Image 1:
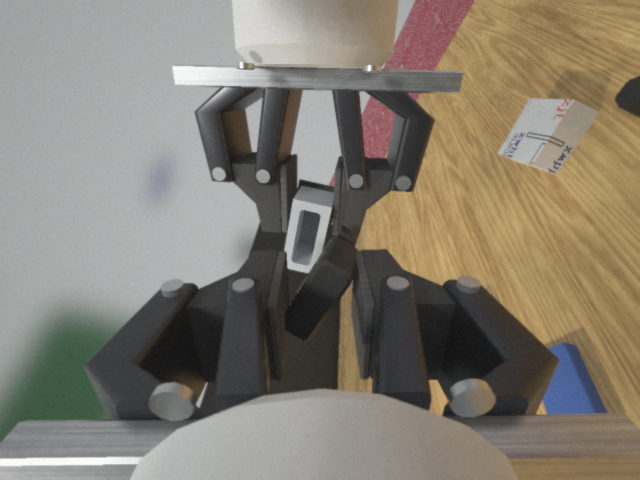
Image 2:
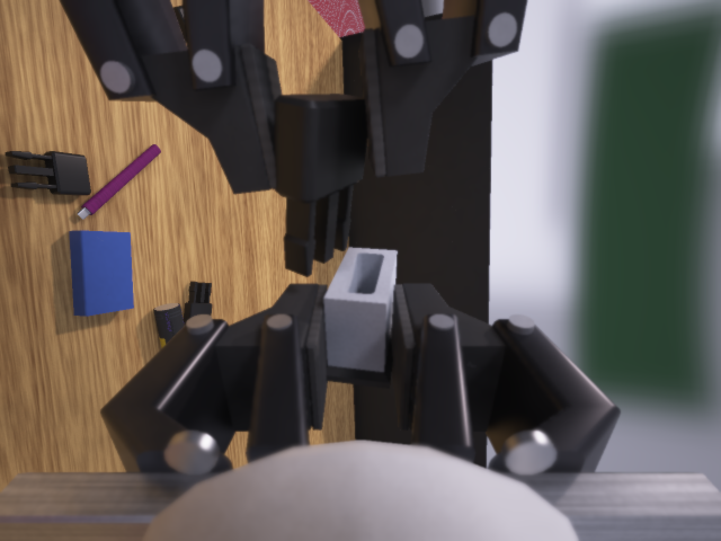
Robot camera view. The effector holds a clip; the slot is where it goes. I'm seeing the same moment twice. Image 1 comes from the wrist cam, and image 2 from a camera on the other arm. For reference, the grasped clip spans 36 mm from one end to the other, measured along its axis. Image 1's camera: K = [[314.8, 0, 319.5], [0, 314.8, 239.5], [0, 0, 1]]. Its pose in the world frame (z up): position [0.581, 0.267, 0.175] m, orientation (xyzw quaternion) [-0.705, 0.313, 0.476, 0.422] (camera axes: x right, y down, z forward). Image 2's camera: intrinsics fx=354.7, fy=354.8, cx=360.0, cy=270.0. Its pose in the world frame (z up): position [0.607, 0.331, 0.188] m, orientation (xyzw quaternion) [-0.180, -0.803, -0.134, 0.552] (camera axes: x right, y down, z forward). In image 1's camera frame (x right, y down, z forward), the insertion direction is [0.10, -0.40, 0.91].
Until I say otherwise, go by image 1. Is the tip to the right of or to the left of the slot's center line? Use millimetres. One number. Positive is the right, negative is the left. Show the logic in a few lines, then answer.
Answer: Tip at [337, 250], slot at [305, 238]
Gap along the axis ≈ 2.4 mm
Pushed straight in, it lands at [337, 247]
Its miss has a component of 33.3 px to the right
Scale that way ≈ 2.82 px/mm
Offset = 33.3 / 2.82 = 11.8 mm
Answer: 11.8
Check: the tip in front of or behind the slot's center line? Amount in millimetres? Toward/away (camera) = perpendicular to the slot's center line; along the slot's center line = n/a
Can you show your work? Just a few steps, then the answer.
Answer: Image 1: tip at [337, 250], slot at [305, 238]
Image 2: tip at [317, 258], slot at [364, 271]
Let g be the gap along the axis, d the offset away from image 1's camera, and s the offset to the right in image 1
s ≈ 11.8 mm
In image 1 it looks 0.1 mm out along the axis: 0.42 g + 0.9 d - 0.11 s = 0.1
In image 2 it looks 3.2 mm out along the axis: 0.89 g + 0.46 d + 0.07 s = 3.2
Solving: g = 2.5 mm, d = 0.4 mm
Answer: 0.4 mm behind
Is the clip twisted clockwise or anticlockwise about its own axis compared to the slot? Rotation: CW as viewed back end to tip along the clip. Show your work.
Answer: Across its tip, its midline runs from [329, 245] to [345, 255]
Matched to the slot, that would run from [328, 247] to [346, 252]
So it's rolled about 18° clockwise
Answer: clockwise
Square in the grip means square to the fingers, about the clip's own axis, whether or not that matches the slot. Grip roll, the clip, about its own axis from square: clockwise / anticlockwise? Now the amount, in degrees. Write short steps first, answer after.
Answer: Across its tip, its midline runs from [329, 245] to [345, 255]
Square in the fingers, that would run from [328, 249] to [346, 250]
So it's rolled about 30° clockwise
Answer: 30 degrees clockwise
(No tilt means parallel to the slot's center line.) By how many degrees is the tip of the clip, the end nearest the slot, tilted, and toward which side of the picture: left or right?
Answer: 7° to the right
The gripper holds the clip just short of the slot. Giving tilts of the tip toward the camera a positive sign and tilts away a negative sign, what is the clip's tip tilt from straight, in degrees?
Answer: -2°
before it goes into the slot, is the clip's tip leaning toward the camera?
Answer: no
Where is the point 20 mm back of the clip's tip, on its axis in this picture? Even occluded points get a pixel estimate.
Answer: [325, 275]
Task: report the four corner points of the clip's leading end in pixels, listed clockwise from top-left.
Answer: [342, 224], [358, 234], [332, 274], [317, 264]
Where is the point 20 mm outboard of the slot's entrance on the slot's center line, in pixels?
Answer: [296, 265]
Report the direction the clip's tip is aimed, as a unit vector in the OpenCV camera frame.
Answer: [0.22, -0.34, 0.91]
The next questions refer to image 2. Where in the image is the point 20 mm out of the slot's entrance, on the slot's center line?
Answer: [365, 189]
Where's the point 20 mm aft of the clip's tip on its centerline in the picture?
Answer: [323, 177]
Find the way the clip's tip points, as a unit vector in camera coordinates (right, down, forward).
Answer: [-0.12, 0.86, 0.50]
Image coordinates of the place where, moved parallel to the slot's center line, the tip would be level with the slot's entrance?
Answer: [318, 266]
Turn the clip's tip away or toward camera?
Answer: toward
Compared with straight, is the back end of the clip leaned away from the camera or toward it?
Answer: Toward the camera
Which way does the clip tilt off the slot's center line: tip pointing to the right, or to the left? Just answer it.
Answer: left
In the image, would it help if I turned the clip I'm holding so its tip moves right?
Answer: Yes
